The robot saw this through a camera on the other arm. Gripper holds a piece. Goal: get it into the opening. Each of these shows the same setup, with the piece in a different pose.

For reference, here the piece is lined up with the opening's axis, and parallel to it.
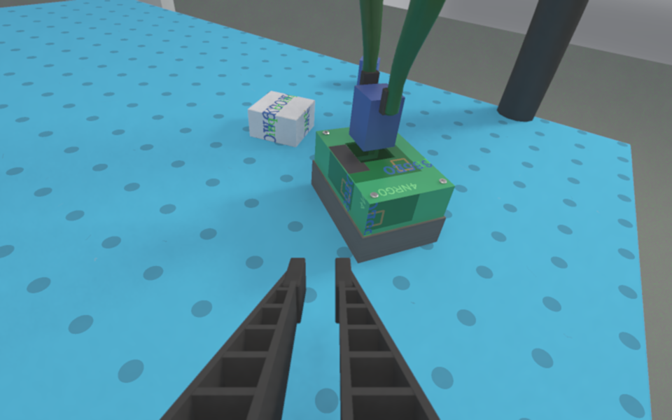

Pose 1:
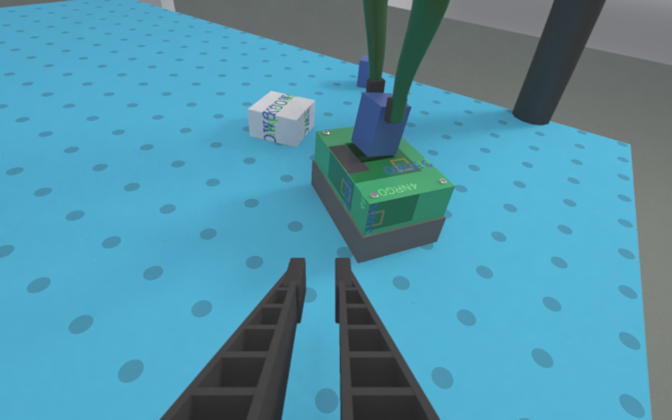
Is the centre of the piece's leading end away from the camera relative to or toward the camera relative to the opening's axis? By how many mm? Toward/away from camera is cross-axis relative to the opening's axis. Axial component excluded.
away, 1 mm
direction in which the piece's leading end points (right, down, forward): [-0.19, 0.79, 0.58]

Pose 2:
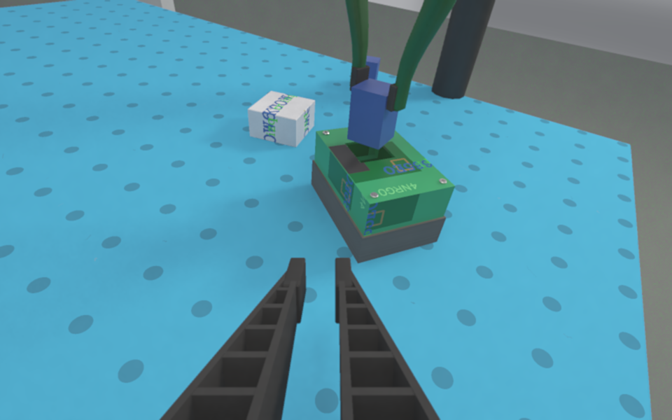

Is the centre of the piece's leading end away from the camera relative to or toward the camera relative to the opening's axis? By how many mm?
toward, 2 mm
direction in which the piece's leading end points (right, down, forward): [-0.06, 0.79, 0.61]

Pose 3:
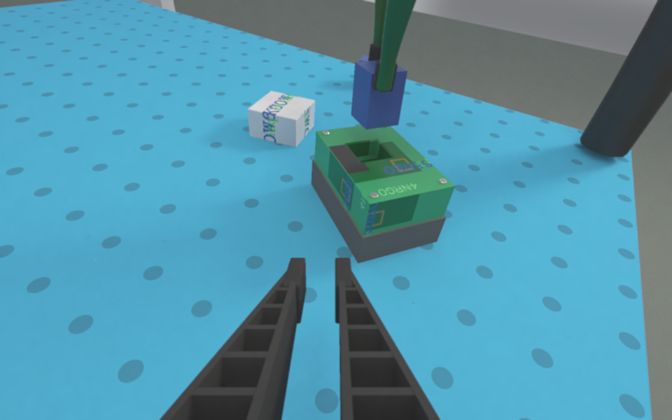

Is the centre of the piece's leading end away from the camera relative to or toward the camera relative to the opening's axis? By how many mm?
away, 3 mm
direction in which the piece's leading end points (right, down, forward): [-0.05, 0.78, 0.63]

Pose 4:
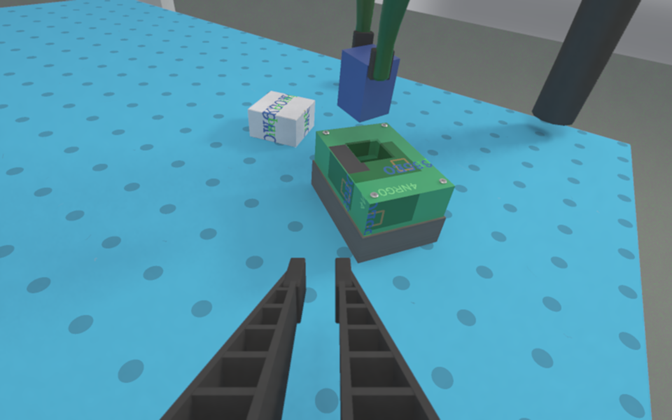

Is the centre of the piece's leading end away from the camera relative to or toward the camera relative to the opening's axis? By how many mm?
toward, 5 mm
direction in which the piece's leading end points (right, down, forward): [-0.08, 0.71, 0.70]

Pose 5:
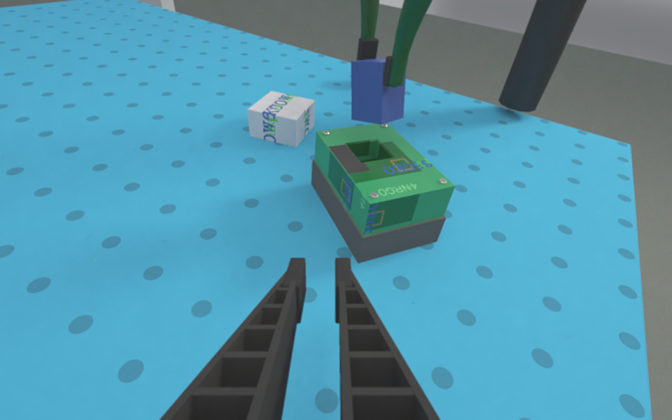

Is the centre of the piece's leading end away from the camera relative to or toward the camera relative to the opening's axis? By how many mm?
toward, 5 mm
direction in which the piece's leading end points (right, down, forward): [0.03, 0.89, 0.45]
